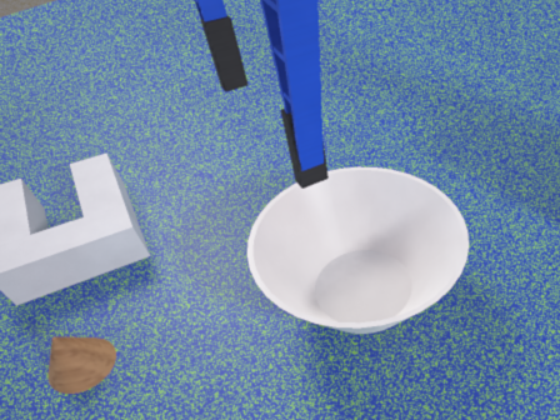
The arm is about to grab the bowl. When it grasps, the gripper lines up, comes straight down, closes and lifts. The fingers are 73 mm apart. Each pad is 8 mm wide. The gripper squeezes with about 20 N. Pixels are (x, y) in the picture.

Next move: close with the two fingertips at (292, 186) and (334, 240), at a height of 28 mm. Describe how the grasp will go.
It swings in the fingers, since they grip too far from its center of mass.
